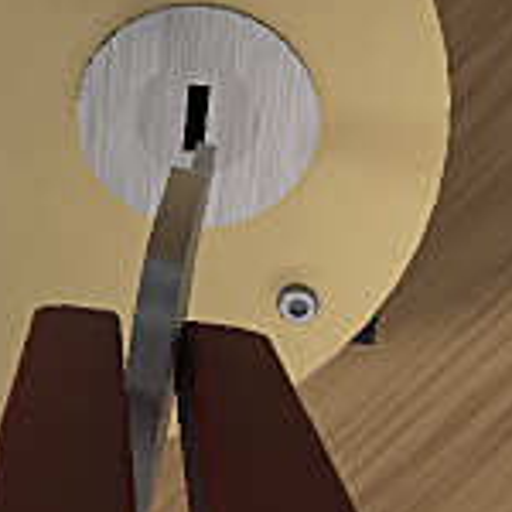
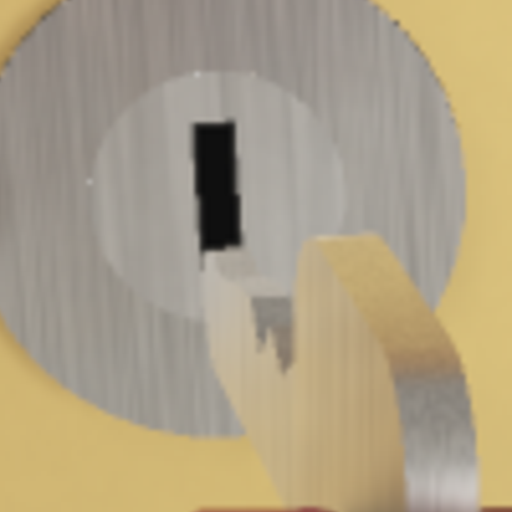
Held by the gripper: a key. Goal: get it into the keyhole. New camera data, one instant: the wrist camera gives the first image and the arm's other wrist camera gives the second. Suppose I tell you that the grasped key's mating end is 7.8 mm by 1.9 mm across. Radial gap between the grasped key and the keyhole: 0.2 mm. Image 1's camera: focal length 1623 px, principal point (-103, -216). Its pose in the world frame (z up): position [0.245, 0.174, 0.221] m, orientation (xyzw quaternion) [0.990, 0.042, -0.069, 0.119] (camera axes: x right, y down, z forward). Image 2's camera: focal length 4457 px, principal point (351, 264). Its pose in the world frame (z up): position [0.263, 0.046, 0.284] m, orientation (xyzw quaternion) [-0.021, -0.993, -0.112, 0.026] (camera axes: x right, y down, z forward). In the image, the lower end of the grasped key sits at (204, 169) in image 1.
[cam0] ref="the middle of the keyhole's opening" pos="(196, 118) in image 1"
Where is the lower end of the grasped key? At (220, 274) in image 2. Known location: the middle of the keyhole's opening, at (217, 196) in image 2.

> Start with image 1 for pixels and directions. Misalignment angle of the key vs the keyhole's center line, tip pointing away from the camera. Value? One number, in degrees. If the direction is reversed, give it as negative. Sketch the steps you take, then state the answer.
Tip at (204, 169)
50 mm back along its center line: (142, 405)
If it were straight, that would be at (228, 478)
The difference has a component of 68.0 px toward the camera
At about 11.94 px/mm, that's 68.0 / 11.94 = 5.7 mm
Its rear end leans asin(5.7 / 50) = 7° that way, so its tip points away from the camera
Answer: 7
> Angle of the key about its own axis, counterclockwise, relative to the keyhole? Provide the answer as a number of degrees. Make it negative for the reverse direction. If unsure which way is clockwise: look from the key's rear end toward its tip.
-3
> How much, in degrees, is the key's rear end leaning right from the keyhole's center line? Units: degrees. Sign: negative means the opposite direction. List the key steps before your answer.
Tip at (204, 169)
50 mm back along its center line: (142, 405)
If it were straight, that would be at (228, 478)
The difference has a component of 80.0 px left
At about 13.64 px/mm, that's 80.0 / 13.64 = 5.9 mm
Its rear end leans asin(5.9 / 50) = 7° that way, so its tip points right
Answer: -7
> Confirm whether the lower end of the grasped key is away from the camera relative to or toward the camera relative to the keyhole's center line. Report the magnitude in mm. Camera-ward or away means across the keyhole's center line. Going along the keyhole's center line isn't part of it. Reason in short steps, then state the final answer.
Tip at (204, 169), keyhole at (196, 118)
Gap along the axis ≈ 14.3 mm
Pushed straight in, it lands at (199, 110)
Its miss has a component of 7.7 px toward the camera
Scale that way ≈ 8.27 px/mm
Offset = 7.7 / 8.27 = 0.9 mm
Answer: Toward, 0.9 mm
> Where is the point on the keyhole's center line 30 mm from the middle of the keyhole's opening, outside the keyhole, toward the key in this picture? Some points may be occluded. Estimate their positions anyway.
(206, 254)
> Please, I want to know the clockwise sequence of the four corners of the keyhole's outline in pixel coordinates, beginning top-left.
(188, 83), (210, 86), (203, 153), (182, 150)
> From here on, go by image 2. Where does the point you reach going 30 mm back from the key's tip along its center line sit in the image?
(333, 478)
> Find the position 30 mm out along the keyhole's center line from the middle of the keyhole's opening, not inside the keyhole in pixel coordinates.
(235, 327)
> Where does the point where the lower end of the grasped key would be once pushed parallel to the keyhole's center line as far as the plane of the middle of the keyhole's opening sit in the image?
(213, 215)
